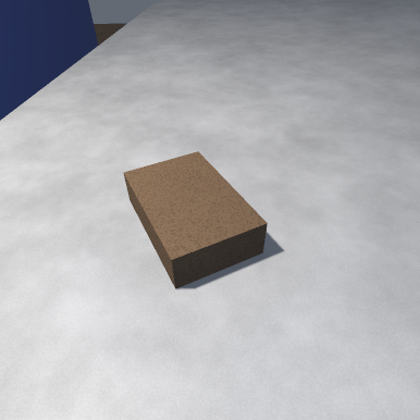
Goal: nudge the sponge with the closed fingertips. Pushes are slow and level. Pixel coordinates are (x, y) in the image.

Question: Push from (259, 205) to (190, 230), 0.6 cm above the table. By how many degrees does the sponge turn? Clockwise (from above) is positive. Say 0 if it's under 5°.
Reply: 27
